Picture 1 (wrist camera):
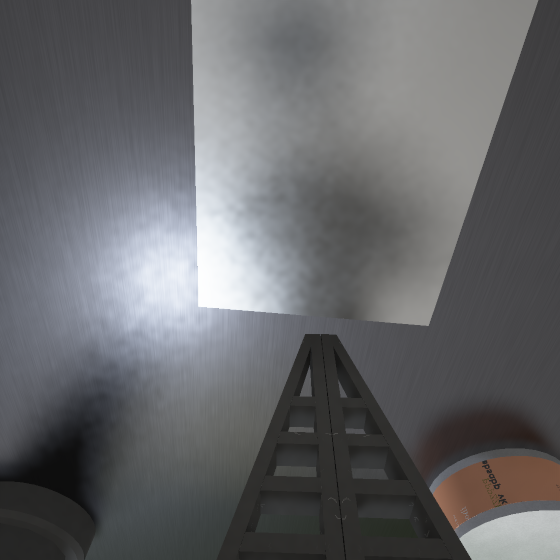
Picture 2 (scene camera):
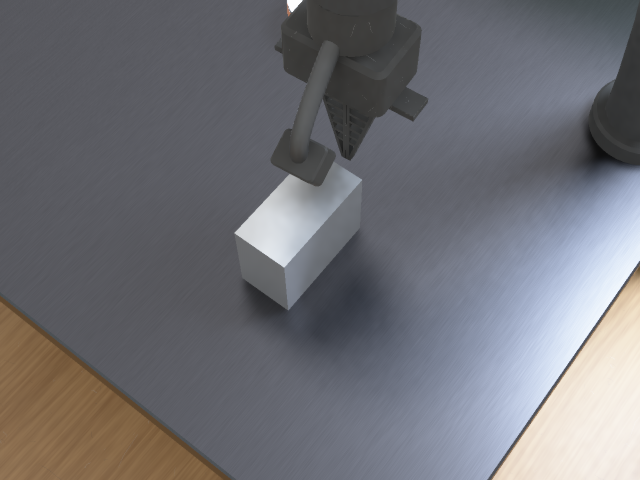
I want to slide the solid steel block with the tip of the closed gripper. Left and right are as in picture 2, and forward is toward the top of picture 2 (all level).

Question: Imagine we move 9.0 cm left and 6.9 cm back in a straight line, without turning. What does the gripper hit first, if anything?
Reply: The solid steel block
